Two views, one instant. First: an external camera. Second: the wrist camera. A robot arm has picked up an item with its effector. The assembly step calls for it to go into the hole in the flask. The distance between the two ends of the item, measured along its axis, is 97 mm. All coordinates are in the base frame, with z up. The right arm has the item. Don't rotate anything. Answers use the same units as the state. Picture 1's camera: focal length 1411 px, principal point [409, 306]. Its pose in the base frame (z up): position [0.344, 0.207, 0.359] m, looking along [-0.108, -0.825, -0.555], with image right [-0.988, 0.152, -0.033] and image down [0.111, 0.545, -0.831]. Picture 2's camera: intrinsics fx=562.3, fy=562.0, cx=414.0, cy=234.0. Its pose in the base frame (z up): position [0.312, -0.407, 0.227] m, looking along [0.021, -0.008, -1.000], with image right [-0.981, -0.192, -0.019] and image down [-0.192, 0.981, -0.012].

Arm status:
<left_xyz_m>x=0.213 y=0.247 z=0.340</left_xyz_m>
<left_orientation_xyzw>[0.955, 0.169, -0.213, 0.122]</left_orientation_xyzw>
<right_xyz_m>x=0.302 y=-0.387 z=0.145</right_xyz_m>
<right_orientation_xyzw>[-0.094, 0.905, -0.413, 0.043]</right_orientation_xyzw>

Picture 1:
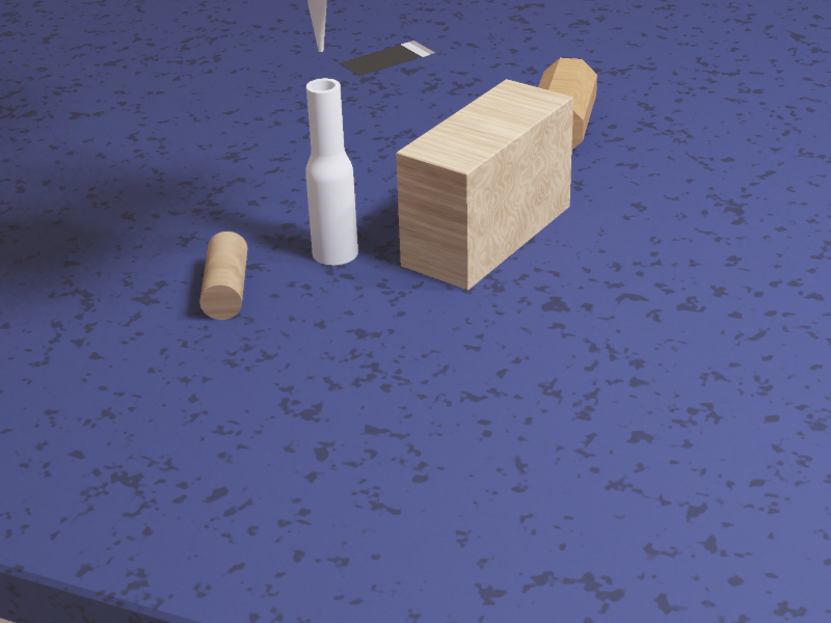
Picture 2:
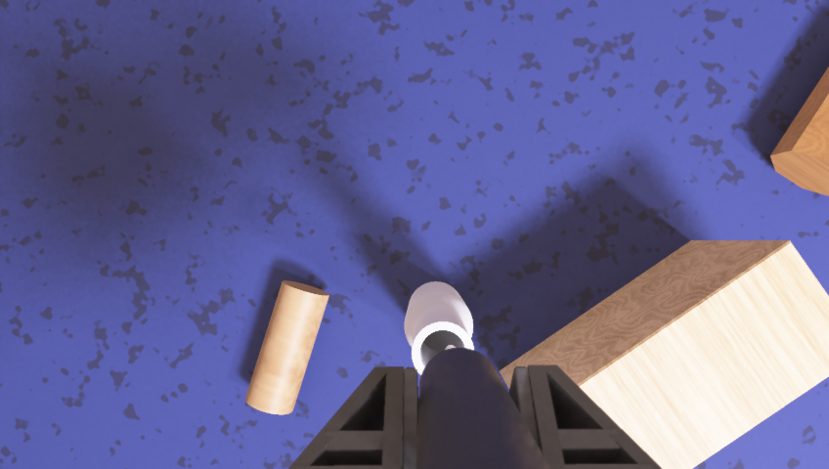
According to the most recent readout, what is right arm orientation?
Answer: [-0.094, 0.905, -0.413, 0.043]
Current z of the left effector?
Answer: 0.340 m
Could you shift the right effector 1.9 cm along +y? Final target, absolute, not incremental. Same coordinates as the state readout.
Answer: x=0.302 y=-0.368 z=0.145
